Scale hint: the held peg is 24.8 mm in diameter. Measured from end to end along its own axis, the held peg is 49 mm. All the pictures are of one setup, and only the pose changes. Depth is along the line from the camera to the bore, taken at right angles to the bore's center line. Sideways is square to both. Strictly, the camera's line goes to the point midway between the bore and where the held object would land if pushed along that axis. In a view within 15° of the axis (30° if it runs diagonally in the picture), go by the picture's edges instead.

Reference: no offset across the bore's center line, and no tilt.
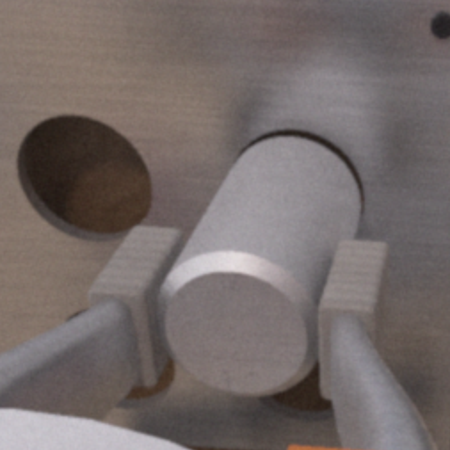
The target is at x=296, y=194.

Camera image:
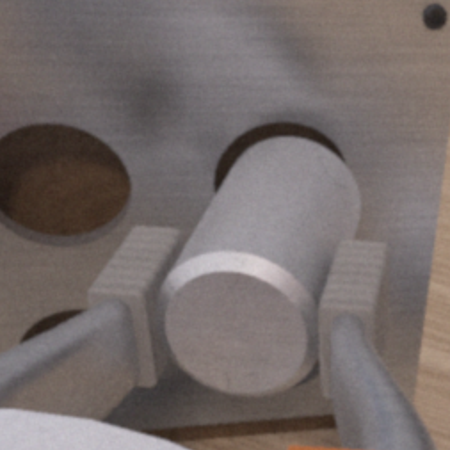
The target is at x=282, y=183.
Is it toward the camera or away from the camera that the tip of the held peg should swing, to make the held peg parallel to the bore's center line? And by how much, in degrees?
Toward, 11°
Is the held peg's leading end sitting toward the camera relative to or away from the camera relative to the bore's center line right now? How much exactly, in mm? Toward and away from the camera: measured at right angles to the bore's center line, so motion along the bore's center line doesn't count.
0 mm
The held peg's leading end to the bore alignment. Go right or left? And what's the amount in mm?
Left, 2 mm
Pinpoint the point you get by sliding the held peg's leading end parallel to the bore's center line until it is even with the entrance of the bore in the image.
x=292, y=183

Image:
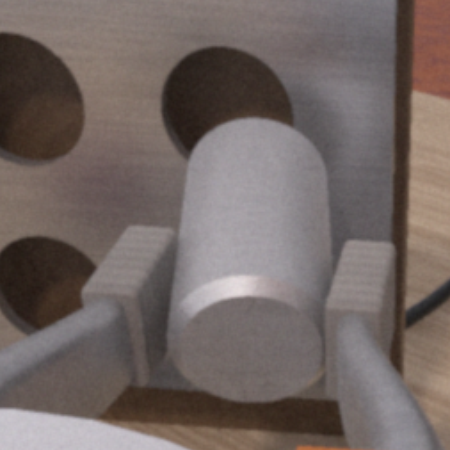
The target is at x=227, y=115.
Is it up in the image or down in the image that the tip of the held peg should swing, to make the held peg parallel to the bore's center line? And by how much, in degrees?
Down, 13°
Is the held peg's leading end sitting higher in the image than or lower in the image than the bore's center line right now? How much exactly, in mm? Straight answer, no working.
Lower, 7 mm
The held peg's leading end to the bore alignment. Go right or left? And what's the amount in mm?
Left, 8 mm
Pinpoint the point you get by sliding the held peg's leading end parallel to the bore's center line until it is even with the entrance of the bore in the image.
x=271, y=154

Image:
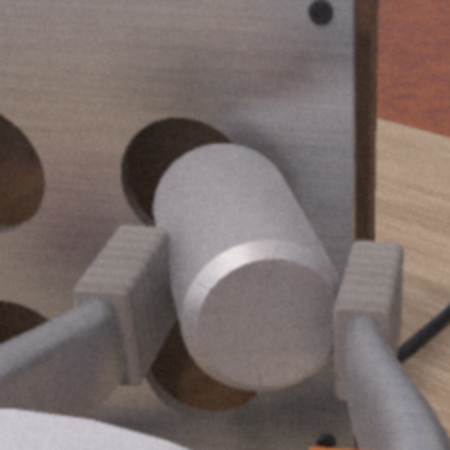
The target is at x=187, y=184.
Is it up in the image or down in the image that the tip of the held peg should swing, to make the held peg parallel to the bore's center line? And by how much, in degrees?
Down, 2°
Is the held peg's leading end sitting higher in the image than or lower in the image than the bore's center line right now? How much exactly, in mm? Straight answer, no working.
Lower, 2 mm
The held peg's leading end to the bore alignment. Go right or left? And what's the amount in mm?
Left, 8 mm
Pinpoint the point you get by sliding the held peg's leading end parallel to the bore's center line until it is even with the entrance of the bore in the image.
x=229, y=195

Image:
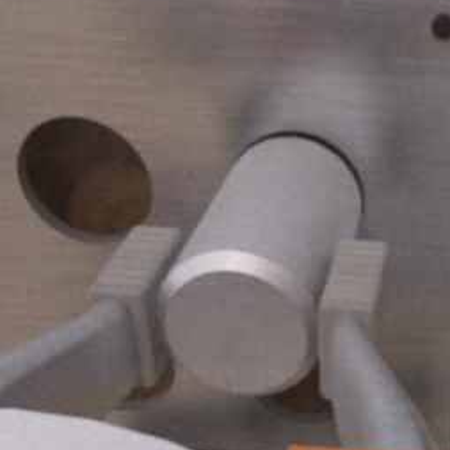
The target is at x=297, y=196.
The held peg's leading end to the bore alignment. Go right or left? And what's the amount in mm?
0 mm
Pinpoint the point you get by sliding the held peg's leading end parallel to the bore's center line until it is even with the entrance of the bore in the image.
x=297, y=196

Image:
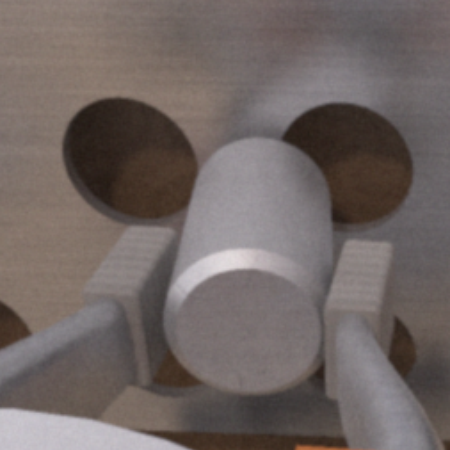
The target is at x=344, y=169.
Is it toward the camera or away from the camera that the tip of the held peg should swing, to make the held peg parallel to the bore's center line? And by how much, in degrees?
Toward, 5°
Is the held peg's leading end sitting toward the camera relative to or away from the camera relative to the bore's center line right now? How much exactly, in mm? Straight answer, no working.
Away, 11 mm
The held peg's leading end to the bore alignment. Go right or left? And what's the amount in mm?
Right, 11 mm
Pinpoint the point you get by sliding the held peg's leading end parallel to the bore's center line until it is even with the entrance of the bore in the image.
x=265, y=194

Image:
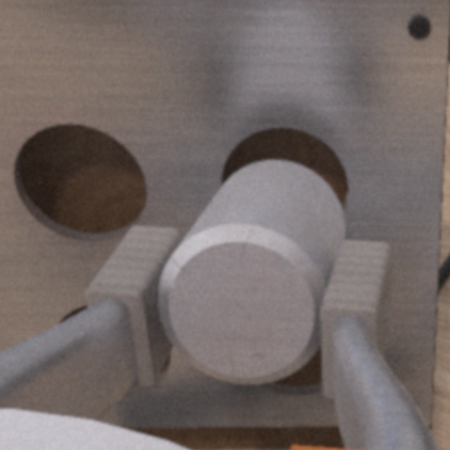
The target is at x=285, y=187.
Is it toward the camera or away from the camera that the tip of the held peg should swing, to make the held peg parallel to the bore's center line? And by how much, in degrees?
Toward, 12°
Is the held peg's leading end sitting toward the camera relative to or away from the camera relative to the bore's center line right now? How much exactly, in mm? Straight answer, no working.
0 mm
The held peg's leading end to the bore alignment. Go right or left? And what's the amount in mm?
0 mm
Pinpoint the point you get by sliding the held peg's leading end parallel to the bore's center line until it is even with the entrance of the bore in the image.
x=284, y=187
